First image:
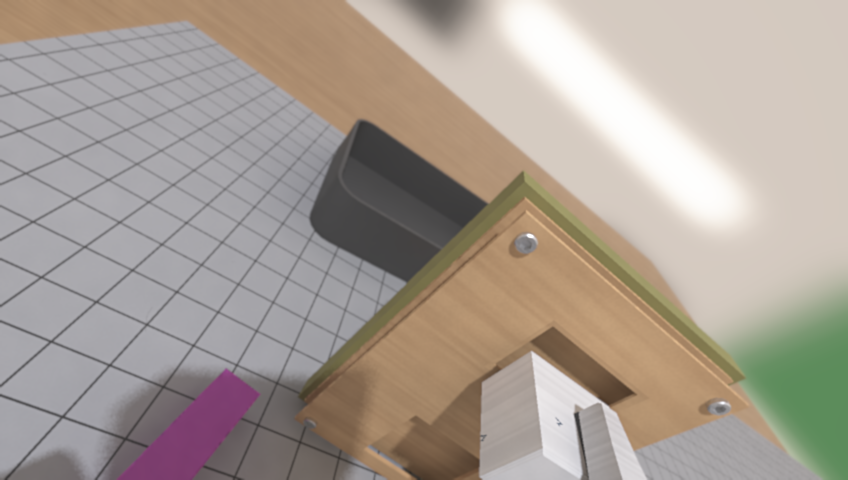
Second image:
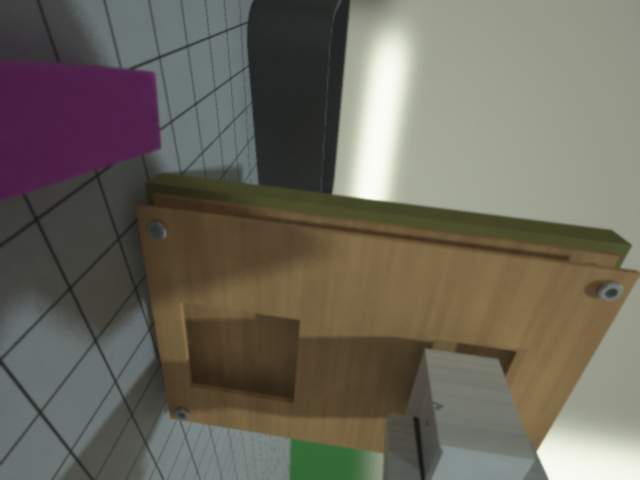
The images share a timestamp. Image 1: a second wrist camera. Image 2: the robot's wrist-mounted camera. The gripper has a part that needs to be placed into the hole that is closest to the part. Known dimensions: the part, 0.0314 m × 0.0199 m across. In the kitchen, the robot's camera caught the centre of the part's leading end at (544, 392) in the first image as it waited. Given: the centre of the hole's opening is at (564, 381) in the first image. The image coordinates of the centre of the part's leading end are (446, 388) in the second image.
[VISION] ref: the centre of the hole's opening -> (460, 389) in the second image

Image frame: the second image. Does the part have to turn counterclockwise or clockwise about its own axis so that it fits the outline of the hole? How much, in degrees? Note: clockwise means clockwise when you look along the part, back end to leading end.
0.4° clockwise

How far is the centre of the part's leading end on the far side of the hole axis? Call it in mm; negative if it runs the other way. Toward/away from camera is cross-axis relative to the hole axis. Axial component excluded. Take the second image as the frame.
-4.8

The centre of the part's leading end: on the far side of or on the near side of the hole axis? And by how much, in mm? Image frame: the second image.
4.8 mm to the near side

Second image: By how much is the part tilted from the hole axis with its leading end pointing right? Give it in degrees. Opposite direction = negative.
1.2

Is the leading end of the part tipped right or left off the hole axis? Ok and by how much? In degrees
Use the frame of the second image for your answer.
1.2° right

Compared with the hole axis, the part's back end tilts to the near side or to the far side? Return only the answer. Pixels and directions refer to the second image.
far side

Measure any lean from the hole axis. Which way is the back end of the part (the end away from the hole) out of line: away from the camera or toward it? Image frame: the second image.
Away from the camera

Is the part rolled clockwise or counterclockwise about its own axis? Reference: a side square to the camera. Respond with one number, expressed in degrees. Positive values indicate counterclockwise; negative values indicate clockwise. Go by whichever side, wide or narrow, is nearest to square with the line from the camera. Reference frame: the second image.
-20.8

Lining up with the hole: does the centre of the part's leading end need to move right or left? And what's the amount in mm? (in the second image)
3.9 mm right

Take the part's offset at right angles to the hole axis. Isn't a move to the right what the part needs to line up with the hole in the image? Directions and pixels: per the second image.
Yes
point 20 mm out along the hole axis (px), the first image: (574, 446)
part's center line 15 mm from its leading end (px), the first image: (551, 441)
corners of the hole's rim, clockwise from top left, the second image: (435, 341), (518, 353), (482, 431), (411, 420)
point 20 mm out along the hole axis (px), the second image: (477, 453)
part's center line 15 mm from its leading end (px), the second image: (456, 437)
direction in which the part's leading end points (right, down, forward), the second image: [0.11, -0.49, 0.86]
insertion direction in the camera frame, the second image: [0.11, -0.45, 0.89]
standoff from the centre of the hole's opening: 2.9 mm
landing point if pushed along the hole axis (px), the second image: (444, 380)
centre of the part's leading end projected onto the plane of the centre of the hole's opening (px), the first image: (543, 384)
